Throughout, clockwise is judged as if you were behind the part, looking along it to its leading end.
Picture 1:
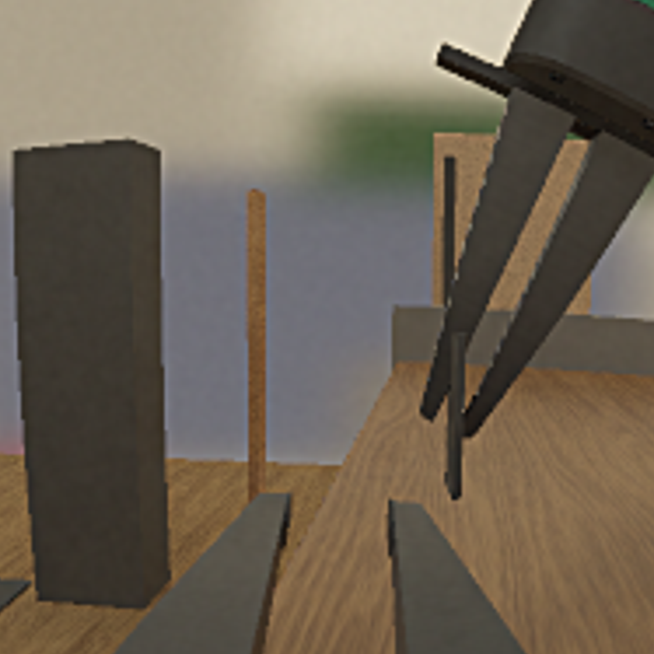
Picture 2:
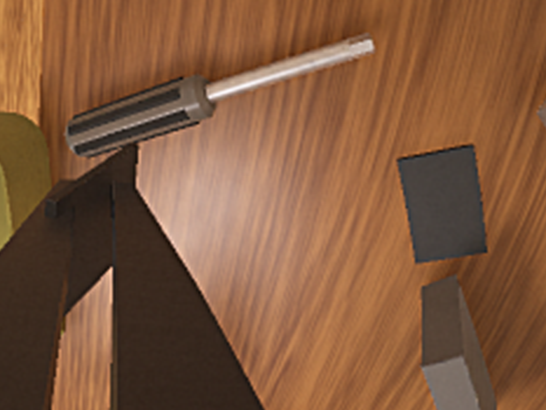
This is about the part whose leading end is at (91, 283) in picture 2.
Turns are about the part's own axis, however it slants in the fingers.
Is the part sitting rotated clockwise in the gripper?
yes
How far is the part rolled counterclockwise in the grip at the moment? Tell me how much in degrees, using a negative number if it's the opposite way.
-24
